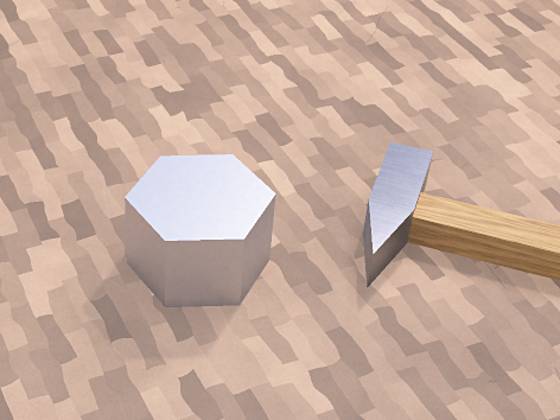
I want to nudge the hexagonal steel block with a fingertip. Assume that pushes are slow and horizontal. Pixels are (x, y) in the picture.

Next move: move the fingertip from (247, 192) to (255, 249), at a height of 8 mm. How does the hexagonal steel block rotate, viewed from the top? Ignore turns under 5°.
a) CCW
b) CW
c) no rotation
b
